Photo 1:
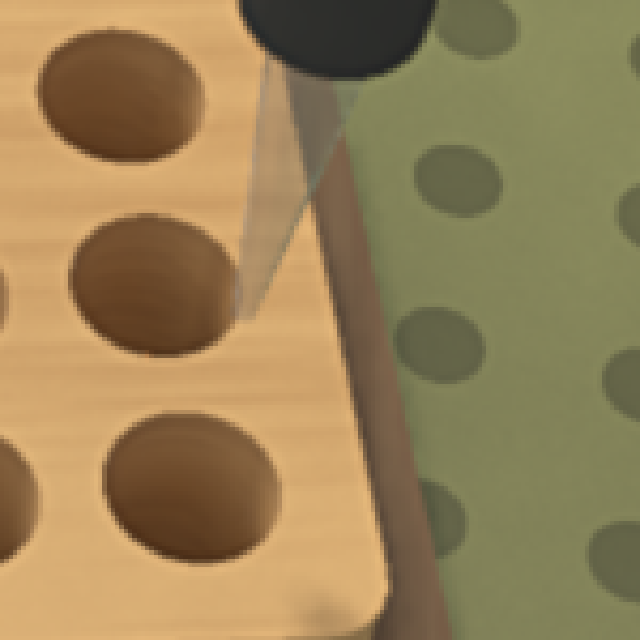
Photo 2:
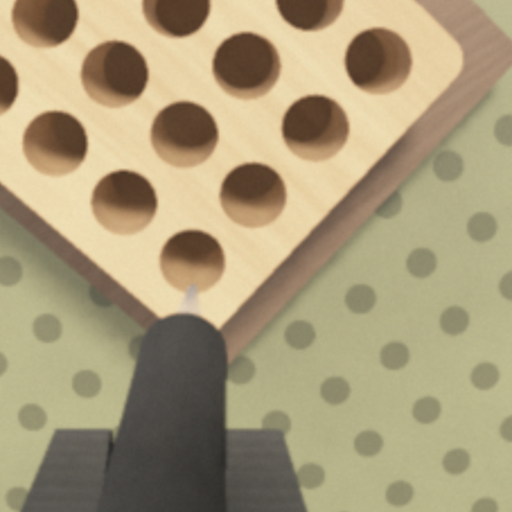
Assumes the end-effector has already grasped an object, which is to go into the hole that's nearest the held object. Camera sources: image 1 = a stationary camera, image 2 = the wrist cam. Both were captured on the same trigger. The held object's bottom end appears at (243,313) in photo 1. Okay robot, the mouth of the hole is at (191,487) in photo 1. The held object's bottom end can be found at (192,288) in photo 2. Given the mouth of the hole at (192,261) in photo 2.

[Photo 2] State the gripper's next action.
It's lined up and straight, so guide it straight in.
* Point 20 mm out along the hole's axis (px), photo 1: (228,360)
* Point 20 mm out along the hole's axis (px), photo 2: (188,283)
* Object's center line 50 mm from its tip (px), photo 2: (181,371)
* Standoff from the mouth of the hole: 26 mm
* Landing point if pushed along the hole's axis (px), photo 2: (196,260)
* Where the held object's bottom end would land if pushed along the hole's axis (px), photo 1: (196,477)
